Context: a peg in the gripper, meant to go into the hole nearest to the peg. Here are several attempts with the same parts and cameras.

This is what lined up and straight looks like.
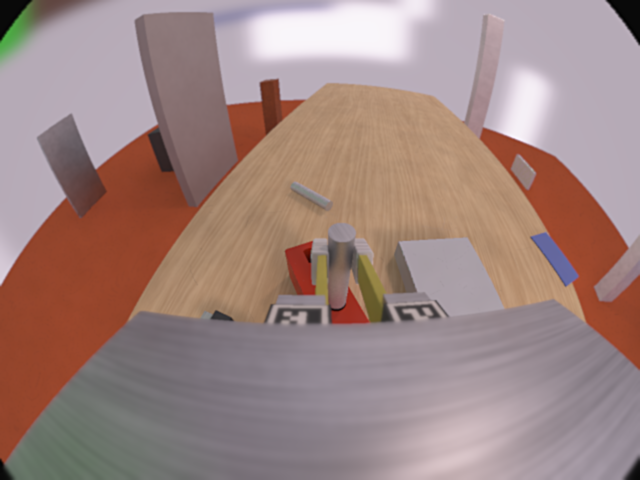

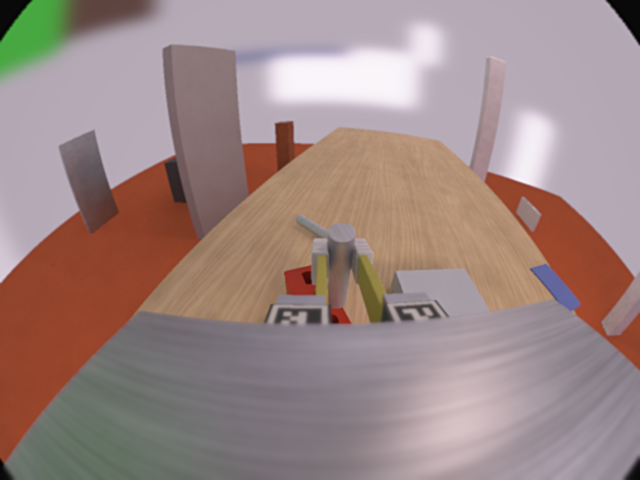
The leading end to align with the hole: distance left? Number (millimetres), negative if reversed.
4
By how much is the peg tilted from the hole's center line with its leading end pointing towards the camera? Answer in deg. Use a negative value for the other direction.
-11
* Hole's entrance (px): [329, 321]
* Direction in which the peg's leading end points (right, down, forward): [0.02, 0.66, 0.75]

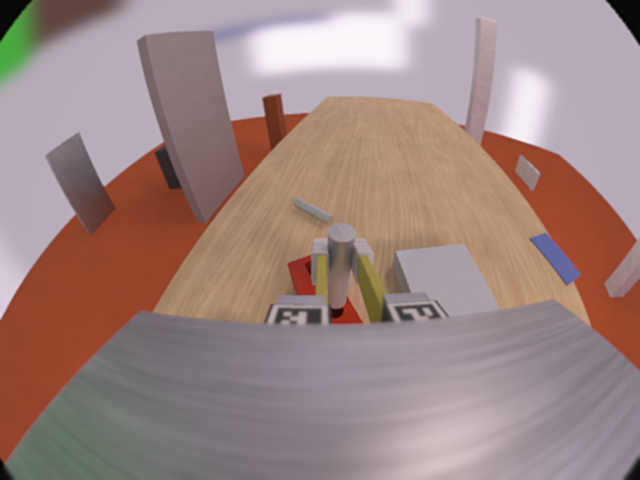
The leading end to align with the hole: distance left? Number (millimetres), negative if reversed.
1
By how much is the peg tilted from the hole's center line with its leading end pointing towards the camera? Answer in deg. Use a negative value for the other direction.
-3
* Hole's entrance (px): [334, 310]
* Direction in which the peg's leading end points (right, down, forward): [0.02, 0.66, 0.75]

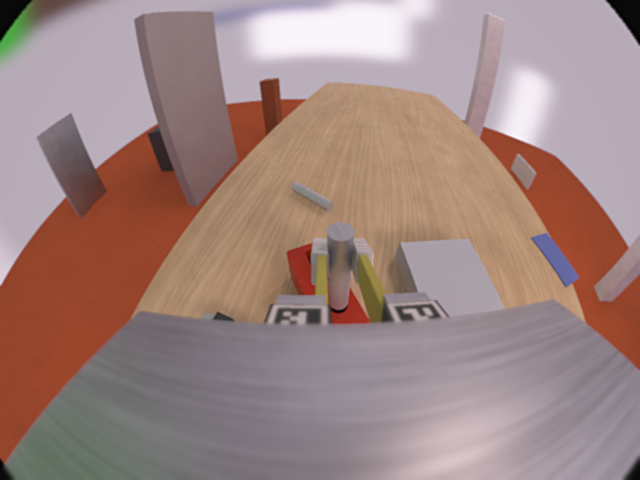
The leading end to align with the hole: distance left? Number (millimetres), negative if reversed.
0
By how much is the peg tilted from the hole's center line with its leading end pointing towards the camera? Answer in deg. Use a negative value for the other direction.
1
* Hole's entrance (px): [338, 304]
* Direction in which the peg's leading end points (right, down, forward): [0.05, 0.68, 0.73]

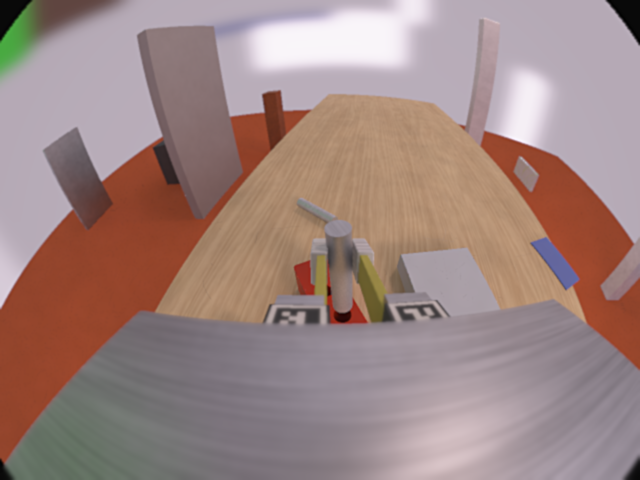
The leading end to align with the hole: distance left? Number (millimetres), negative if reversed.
0
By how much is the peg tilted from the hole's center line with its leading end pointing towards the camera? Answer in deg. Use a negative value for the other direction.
3
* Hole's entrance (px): [342, 314]
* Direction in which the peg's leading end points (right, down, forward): [0.11, 0.73, 0.68]

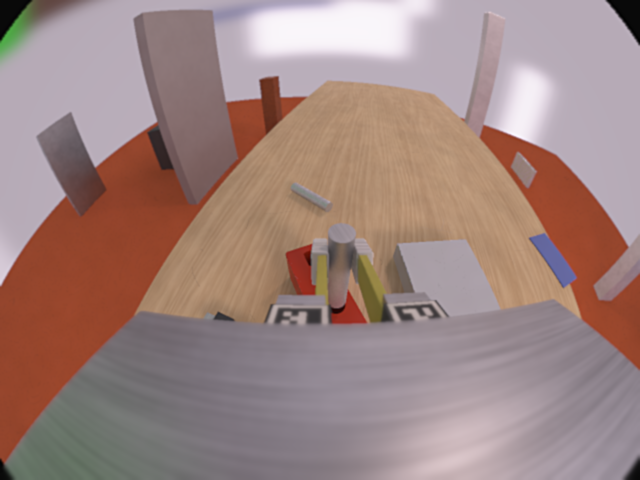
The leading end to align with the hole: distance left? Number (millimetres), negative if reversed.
0
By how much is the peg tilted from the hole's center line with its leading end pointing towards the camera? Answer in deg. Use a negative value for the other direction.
0
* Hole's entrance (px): [335, 305]
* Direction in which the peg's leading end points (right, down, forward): [0.02, 0.65, 0.76]

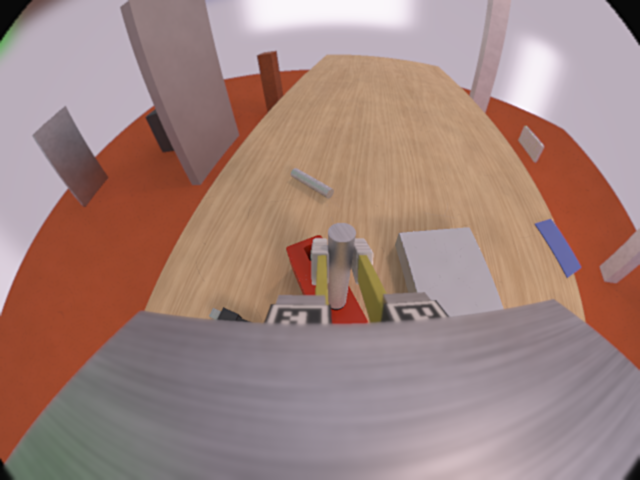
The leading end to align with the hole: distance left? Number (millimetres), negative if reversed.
0
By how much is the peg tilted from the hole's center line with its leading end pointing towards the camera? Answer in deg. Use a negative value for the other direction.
8
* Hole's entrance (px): [336, 301]
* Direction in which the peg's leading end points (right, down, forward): [0.02, 0.66, 0.75]

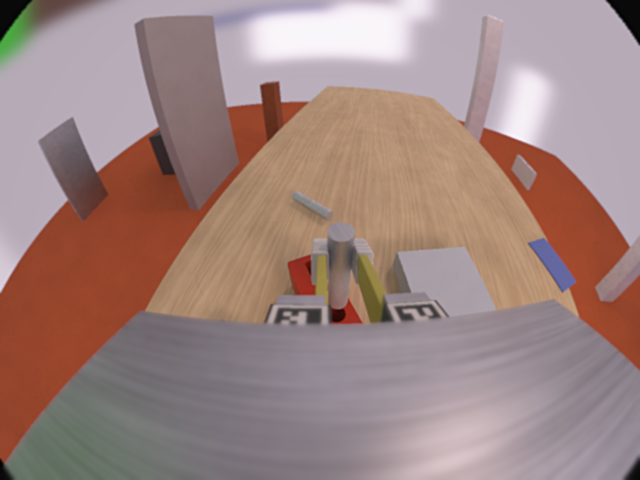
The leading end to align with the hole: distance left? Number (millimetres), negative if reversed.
0
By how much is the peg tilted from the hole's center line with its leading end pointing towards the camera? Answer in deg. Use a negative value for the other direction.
0
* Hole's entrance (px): [336, 314]
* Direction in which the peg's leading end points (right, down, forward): [0.04, 0.67, 0.74]
